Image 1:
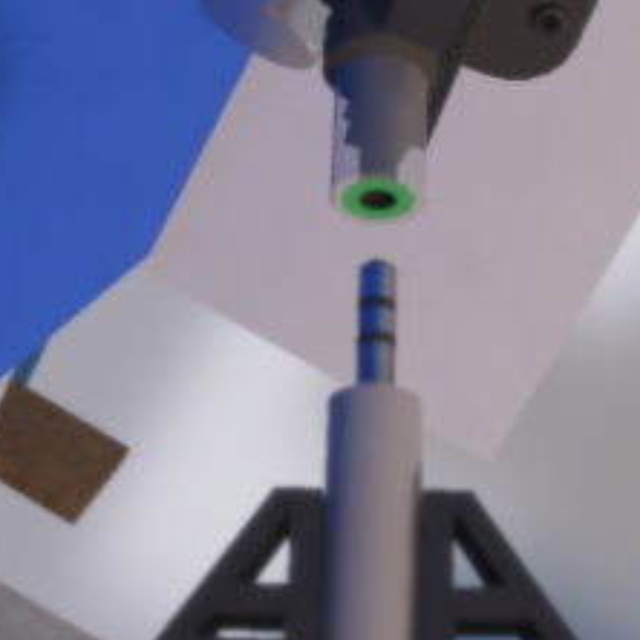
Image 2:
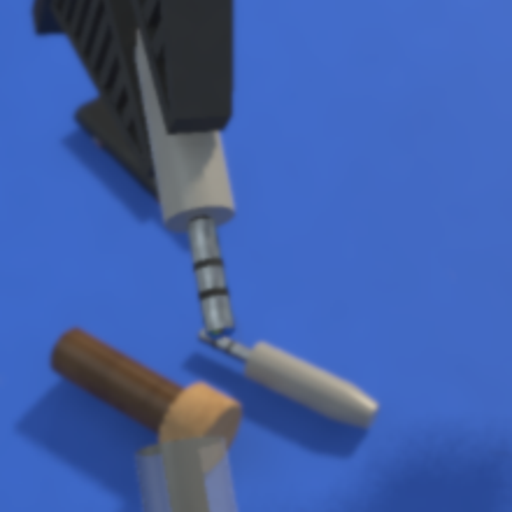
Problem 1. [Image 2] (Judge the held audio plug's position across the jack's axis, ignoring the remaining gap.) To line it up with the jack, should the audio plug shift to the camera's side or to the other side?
the camera's side
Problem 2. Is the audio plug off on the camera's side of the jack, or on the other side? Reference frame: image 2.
the other side
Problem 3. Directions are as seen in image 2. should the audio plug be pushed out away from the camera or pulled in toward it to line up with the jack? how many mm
pulled in toward the camera, 1.8 mm
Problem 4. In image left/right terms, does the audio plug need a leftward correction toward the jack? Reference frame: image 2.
Yes
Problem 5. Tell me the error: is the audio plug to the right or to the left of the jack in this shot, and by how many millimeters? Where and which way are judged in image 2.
To the right, 6.6 millimeters
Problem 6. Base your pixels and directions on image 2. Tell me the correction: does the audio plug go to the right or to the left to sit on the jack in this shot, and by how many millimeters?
To the left, 6.6 millimeters
